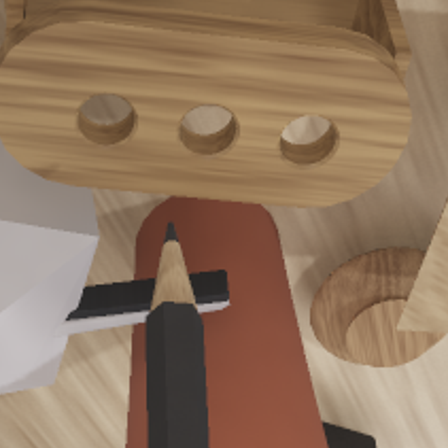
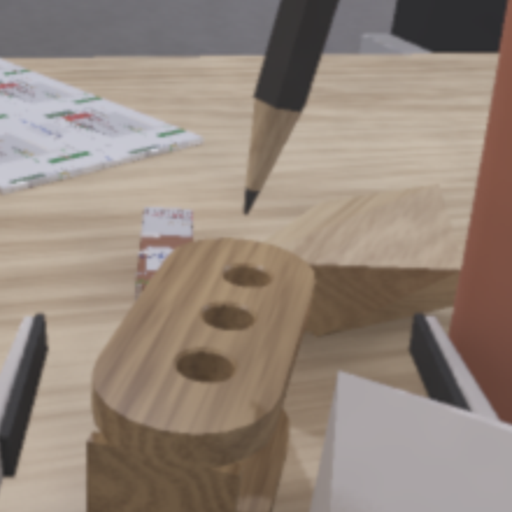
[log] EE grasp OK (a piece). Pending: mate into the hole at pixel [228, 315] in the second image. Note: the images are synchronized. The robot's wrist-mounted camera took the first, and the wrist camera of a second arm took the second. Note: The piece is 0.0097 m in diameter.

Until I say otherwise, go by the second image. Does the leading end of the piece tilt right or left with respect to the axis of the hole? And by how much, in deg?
10° left
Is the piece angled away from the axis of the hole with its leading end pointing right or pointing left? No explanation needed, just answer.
left
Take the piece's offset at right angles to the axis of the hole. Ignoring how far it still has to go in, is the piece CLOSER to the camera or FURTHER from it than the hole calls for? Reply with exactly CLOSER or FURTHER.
CLOSER
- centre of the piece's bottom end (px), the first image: [170, 223]
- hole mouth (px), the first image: [208, 132]
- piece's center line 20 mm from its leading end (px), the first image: [173, 315]
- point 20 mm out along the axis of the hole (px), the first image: [214, 198]
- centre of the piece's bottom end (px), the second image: [245, 214]
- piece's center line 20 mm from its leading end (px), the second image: [278, 105]
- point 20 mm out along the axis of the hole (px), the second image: [238, 223]
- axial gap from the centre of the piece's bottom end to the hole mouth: 25.3 mm
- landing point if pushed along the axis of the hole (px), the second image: [231, 336]
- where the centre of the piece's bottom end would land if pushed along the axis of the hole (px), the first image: [165, 139]
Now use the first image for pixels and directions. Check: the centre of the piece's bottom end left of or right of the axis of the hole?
left
